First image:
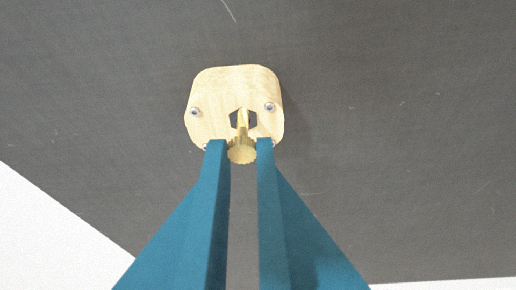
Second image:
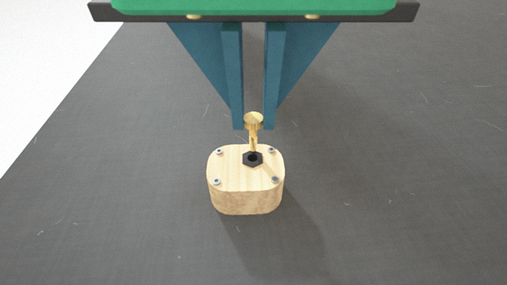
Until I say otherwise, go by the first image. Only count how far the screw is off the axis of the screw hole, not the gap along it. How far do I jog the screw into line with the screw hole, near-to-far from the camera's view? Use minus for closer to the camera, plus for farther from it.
+5.6 mm
